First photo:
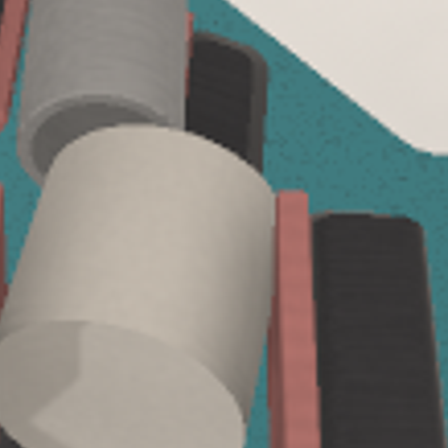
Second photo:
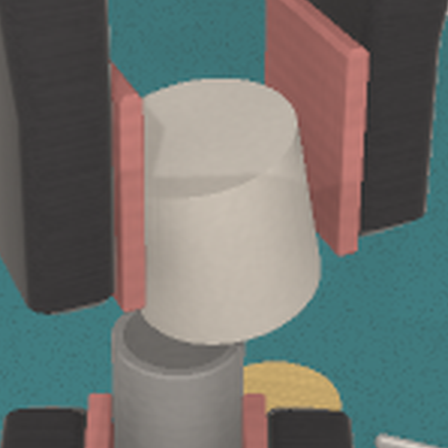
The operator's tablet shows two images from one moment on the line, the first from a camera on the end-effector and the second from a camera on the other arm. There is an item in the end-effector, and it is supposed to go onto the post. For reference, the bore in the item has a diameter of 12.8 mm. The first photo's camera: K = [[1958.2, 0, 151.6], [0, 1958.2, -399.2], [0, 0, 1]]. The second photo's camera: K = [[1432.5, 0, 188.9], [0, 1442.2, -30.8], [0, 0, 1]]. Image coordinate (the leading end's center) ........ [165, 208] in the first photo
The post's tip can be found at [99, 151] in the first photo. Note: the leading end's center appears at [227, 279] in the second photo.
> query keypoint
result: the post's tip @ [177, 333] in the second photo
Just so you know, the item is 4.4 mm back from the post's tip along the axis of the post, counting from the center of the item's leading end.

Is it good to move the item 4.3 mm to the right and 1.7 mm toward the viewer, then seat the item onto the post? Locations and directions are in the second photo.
Not yet. That move goes the wrong way. Swing the item's tail end 10° to the right and 5° away from the viewer, pivoting on its leading end. Shift the item 4.3 mm to the left and 1.7 mm toward the viewer. Then guide it straight on.
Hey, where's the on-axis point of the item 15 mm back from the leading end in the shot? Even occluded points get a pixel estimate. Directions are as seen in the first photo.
[112, 406]
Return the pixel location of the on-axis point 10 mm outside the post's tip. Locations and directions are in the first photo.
[92, 274]
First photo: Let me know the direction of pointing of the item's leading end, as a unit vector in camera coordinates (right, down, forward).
[0.22, -0.54, 0.81]
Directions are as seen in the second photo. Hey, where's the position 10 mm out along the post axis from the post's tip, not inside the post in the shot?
[177, 234]
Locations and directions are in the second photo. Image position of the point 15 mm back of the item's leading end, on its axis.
[198, 136]
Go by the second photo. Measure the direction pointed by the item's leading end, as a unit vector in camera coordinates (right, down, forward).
[0.17, 0.87, 0.47]
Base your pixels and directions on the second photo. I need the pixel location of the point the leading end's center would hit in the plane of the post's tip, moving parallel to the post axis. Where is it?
[227, 321]
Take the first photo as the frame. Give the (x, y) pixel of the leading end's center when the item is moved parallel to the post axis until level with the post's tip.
[167, 156]
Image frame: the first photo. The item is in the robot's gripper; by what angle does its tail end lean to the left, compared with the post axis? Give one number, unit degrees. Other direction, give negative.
11
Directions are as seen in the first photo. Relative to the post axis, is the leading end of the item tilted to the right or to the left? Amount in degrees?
right, 11°
